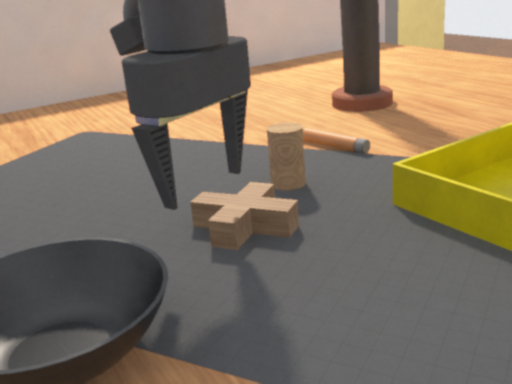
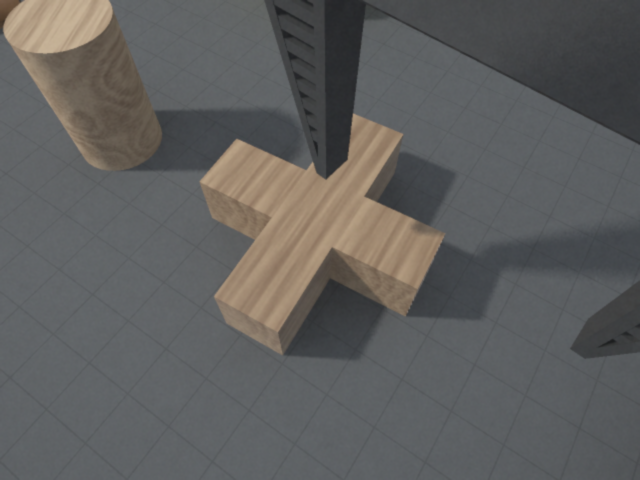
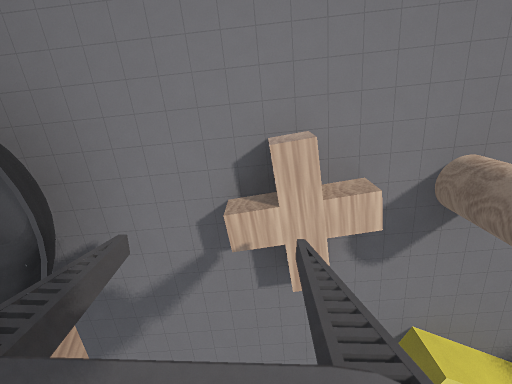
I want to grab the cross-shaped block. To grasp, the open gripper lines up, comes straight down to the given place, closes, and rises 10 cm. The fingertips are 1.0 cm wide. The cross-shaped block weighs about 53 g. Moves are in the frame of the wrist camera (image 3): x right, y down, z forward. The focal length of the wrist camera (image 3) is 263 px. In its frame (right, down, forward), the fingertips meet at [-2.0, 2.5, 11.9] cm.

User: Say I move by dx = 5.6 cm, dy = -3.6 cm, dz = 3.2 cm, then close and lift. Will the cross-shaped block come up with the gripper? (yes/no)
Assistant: yes

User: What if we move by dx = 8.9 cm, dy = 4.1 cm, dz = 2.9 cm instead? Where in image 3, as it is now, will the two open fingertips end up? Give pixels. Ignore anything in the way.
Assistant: [310, 307] and [445, 311]

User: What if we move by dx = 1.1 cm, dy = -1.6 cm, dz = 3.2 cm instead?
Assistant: [174, 205] and [306, 209]

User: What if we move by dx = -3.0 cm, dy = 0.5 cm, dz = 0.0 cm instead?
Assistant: [61, 254] and [228, 259]
